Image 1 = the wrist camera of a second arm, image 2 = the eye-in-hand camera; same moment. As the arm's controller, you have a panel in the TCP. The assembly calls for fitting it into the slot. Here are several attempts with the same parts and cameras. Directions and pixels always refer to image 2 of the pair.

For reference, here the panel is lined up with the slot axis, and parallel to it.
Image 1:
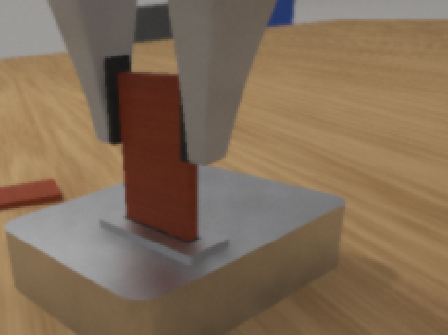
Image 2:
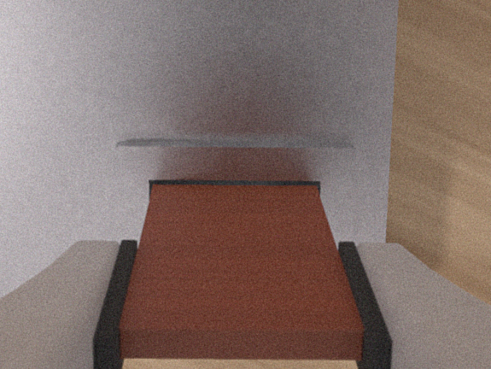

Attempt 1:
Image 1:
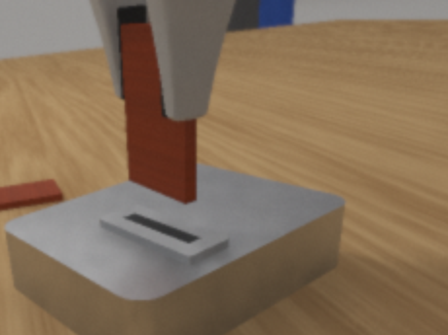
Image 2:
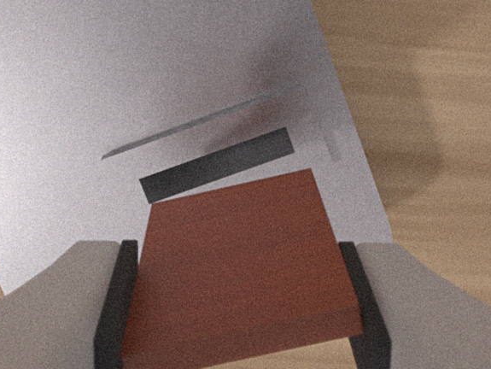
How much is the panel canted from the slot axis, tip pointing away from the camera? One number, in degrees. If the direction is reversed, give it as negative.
0
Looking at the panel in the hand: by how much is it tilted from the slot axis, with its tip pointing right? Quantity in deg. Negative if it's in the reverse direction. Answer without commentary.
0
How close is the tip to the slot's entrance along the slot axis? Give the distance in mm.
12 mm

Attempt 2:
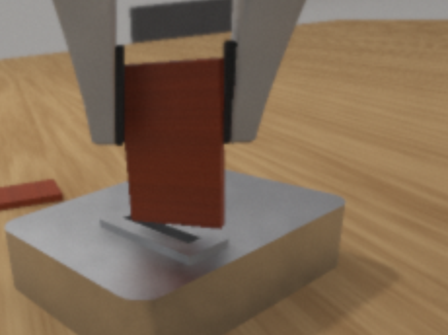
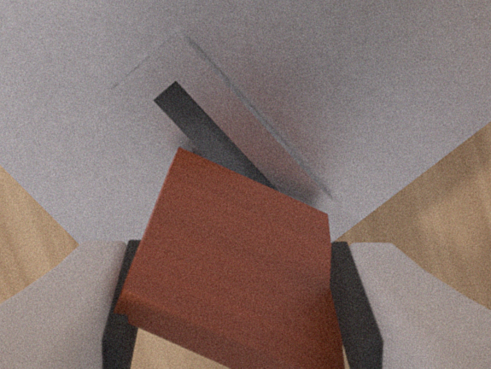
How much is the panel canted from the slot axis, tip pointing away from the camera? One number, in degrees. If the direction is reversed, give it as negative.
0
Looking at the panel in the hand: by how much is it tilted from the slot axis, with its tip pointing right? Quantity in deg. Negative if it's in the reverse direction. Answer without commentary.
2
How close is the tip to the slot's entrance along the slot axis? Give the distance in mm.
3 mm

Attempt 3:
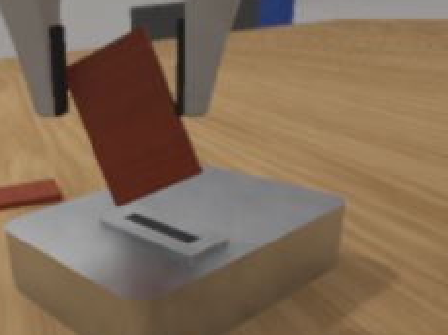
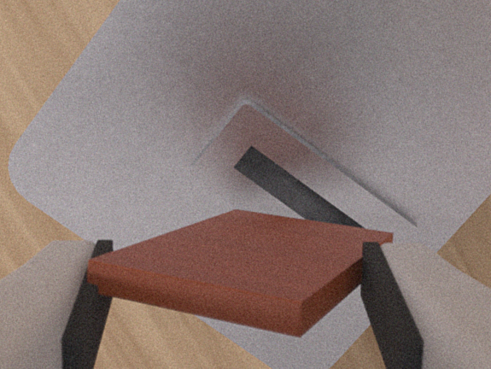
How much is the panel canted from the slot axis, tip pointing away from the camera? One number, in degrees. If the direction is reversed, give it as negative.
20
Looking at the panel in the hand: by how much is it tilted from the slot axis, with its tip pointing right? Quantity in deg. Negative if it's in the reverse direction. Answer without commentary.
20
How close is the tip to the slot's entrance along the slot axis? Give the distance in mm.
11 mm

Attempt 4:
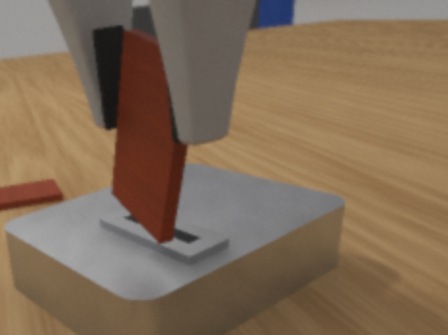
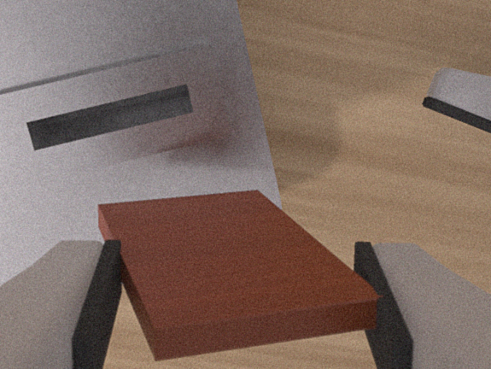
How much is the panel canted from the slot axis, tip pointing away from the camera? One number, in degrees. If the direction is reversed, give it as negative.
3
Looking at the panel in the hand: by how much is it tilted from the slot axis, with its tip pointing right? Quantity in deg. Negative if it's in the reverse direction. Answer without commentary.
-11
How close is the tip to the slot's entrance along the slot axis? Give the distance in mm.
10 mm

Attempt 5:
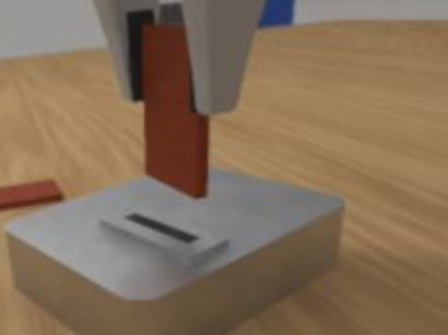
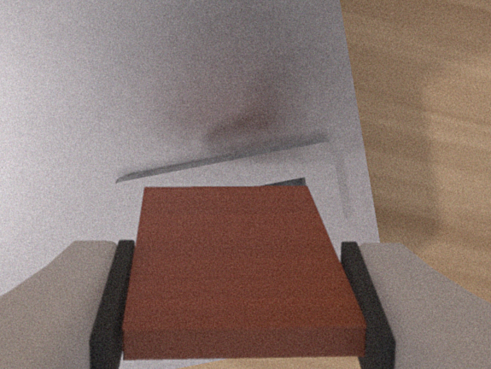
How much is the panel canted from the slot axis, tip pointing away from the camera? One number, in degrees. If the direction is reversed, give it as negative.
0
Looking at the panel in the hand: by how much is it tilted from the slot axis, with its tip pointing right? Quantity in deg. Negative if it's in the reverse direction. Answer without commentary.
-1
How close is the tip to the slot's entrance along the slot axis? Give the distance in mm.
11 mm
